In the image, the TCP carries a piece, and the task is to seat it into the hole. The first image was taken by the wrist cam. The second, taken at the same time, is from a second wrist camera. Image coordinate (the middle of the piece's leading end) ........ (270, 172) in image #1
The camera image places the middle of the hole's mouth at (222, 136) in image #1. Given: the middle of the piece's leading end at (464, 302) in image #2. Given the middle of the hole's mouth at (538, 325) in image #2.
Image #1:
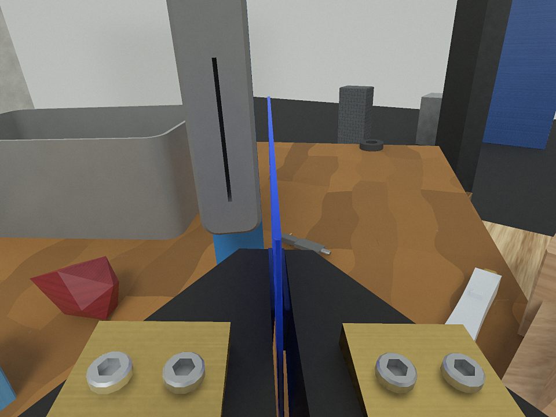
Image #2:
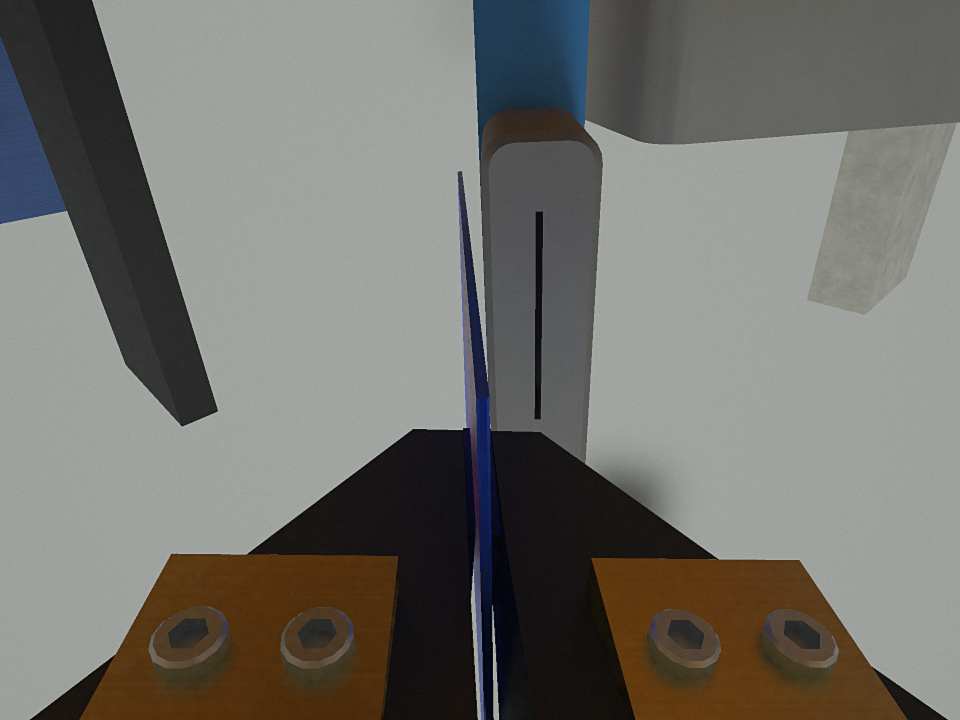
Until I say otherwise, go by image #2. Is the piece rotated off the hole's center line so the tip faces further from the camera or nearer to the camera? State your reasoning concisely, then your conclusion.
Tip at (464, 302)
50 mm back along its center line: (472, 433)
If it were straight, that would be at (451, 447)
The difference has a component of 12.0 px nearer to the camera
At about 5.77 px/mm, that's 12.0 / 5.77 = 2.1 mm
Its back end leans asin(2.1 / 50) = 2° that way, so its tip points further from the camera
So: further

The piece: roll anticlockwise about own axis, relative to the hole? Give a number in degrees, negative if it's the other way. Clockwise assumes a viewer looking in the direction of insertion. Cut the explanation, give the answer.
-1

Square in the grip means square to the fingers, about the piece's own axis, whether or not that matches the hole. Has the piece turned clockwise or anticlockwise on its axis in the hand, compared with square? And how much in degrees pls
4° anticlockwise

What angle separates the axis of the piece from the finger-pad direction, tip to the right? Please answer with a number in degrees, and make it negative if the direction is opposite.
0

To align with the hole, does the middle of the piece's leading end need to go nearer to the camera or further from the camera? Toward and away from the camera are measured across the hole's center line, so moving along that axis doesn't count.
further

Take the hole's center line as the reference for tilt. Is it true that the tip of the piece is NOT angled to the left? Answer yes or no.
no

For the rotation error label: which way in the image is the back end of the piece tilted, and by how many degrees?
Right, 4°
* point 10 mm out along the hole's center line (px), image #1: (221, 142)
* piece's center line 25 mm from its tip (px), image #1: (272, 203)
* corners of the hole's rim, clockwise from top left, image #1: (211, 60), (216, 59), (232, 199), (228, 200)
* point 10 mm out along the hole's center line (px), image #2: (541, 344)
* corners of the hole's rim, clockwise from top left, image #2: (535, 215), (543, 214), (540, 416), (534, 417)
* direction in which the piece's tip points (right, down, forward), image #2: [-0.05, -0.45, 0.89]
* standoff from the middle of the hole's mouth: 11.6 mm
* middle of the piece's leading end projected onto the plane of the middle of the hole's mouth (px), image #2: (465, 281)
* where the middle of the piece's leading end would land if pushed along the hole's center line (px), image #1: (268, 162)

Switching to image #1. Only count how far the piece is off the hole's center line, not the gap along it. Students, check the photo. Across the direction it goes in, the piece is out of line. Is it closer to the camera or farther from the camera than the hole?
Farther

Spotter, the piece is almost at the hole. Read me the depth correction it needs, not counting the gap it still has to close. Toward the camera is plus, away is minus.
+11.2 mm
